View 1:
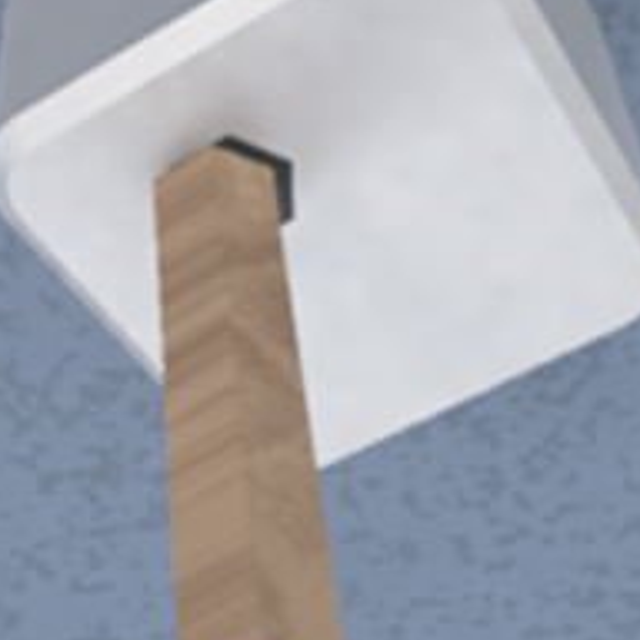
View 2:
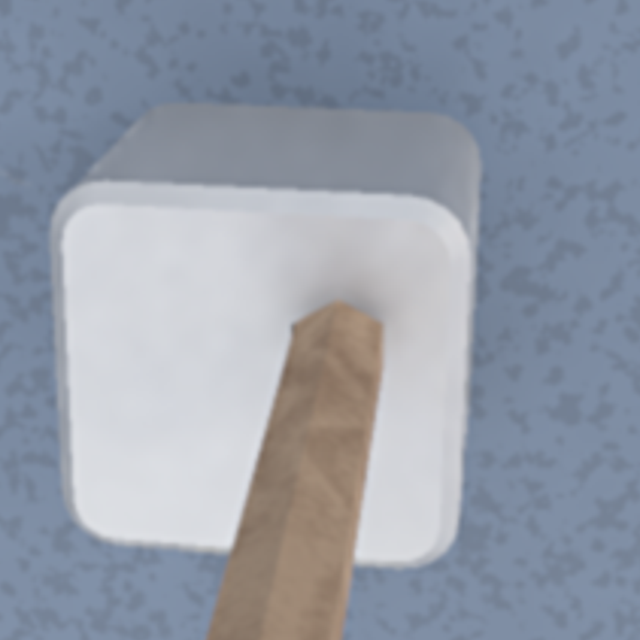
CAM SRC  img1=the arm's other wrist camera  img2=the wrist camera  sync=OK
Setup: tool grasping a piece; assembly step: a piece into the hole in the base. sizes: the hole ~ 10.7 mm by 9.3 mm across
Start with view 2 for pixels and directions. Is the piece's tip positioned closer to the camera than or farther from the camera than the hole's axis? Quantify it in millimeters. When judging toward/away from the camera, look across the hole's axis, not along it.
1.3 mm closer
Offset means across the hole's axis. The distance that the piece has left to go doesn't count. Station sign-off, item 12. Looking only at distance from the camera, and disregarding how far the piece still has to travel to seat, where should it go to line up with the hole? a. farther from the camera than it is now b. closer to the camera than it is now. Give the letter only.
a
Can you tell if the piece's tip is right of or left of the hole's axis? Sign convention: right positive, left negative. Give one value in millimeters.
0.3
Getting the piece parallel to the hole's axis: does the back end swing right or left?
Left
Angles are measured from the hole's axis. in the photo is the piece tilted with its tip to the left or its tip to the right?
left
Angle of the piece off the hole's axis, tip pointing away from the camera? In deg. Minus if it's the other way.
-3.2
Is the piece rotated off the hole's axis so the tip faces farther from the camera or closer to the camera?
Closer
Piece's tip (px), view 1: (215, 201)
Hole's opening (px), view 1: (232, 193)
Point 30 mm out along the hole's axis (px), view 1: (243, 468)
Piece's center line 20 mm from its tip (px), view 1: (231, 363)
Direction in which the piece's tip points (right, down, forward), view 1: [-0.09, -0.68, 0.72]
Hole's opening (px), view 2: (334, 351)
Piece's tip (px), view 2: (340, 343)
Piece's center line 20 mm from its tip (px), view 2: (318, 441)
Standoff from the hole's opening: 0.8 mm
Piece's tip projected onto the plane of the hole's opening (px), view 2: (340, 340)
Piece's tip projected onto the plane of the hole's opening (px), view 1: (215, 195)
